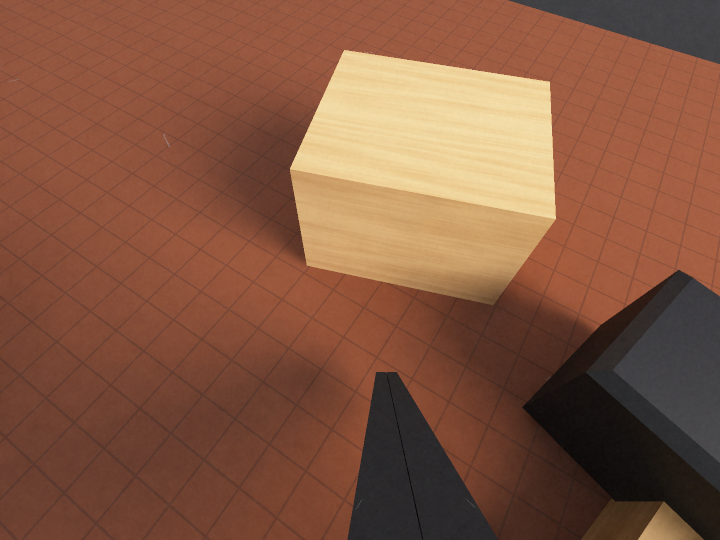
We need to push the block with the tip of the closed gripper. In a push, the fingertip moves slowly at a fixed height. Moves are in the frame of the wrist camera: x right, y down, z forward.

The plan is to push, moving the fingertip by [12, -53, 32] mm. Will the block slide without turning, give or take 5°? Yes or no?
Yes

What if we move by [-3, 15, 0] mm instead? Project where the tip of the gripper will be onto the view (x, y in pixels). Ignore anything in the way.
[375, 444]
